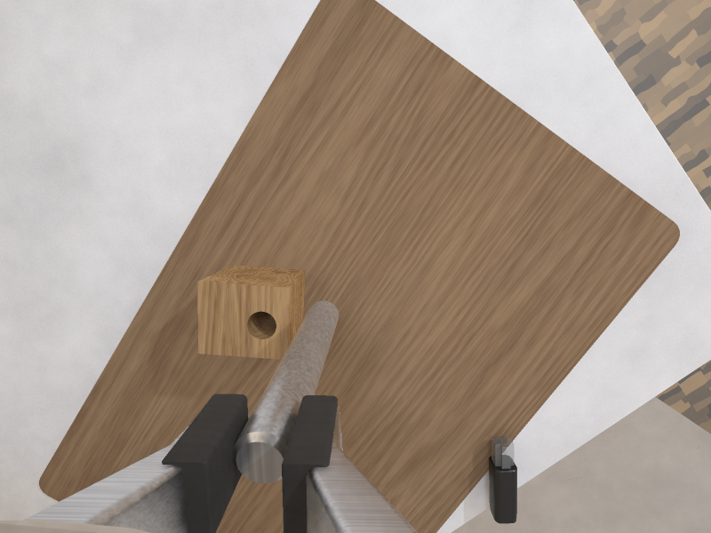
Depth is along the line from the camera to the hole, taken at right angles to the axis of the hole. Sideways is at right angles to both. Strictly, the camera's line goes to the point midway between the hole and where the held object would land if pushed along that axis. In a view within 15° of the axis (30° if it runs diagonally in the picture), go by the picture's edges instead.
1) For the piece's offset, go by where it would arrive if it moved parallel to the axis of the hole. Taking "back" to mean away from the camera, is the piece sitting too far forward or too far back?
too far forward
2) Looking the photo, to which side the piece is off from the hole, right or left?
Right
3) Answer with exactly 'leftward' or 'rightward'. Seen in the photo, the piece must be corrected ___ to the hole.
leftward
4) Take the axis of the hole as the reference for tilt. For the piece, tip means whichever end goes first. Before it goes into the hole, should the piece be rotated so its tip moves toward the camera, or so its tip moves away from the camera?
It should be rotated so its tip moves away from the camera.
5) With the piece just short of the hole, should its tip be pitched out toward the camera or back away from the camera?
Back away from the camera
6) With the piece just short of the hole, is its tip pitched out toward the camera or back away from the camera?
Out toward the camera
